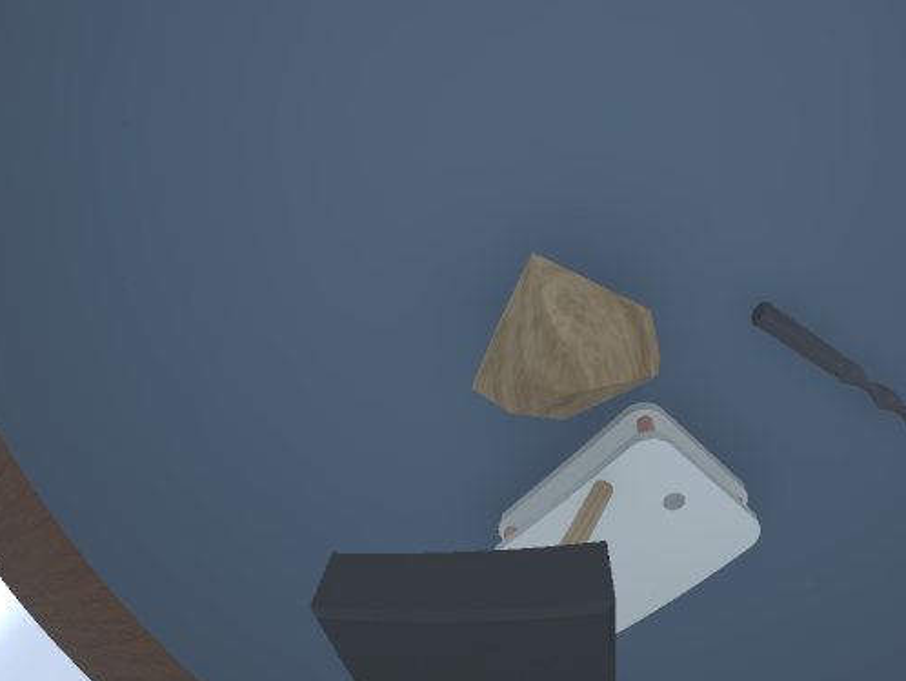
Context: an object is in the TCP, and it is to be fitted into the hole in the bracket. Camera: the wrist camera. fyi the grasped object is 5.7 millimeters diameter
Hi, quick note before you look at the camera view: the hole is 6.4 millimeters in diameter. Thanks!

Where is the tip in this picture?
(603,488)
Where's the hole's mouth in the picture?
(674,501)
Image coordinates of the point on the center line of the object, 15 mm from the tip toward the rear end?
(583,524)
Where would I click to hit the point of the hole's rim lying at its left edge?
(662,503)
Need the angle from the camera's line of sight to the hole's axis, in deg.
40
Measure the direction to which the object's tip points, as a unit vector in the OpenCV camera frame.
[0.45, -0.37, 0.82]
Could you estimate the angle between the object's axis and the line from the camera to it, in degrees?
43
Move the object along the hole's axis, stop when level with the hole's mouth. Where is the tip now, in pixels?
(603,481)
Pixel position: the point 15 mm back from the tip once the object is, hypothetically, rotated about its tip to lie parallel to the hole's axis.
(604,524)
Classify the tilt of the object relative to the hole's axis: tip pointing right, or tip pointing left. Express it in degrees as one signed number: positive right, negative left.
20
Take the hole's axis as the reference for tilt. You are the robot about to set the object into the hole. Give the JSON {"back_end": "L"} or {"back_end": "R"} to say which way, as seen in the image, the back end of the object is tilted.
{"back_end": "L"}
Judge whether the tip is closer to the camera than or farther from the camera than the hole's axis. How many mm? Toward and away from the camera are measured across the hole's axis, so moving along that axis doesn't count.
11 mm closer
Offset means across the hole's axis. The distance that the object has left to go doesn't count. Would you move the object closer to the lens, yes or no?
No
